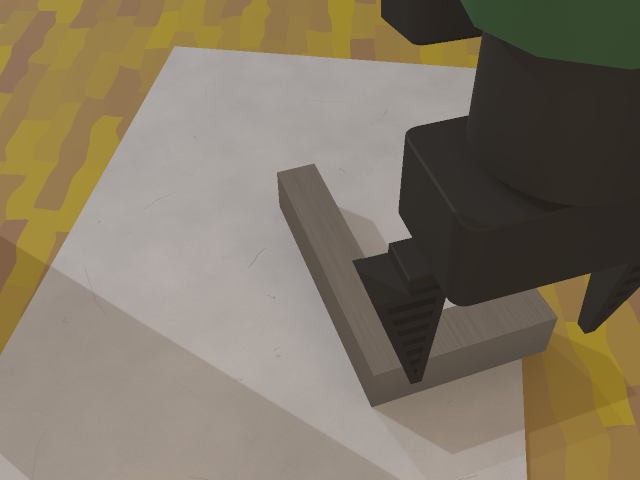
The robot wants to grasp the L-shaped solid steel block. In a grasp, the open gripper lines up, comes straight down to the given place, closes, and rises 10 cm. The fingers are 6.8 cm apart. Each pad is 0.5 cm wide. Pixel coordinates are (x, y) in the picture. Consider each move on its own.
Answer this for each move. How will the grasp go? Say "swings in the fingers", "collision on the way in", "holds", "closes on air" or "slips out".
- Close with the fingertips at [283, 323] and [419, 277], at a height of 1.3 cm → holds
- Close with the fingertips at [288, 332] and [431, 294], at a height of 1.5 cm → holds
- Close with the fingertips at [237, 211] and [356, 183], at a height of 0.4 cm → swings in the fingers
